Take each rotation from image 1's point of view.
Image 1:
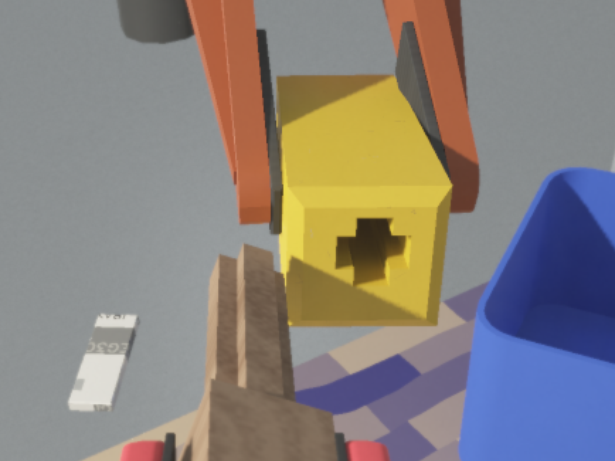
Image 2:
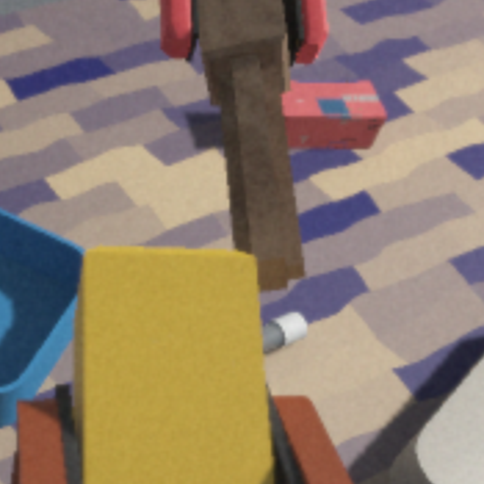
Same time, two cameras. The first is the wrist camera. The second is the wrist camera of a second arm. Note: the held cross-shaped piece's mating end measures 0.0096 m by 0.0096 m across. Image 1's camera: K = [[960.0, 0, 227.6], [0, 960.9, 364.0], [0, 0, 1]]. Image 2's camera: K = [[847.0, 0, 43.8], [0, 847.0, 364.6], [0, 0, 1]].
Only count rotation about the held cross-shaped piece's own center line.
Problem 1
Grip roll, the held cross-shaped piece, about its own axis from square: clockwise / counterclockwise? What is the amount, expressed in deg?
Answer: 19.6° clockwise
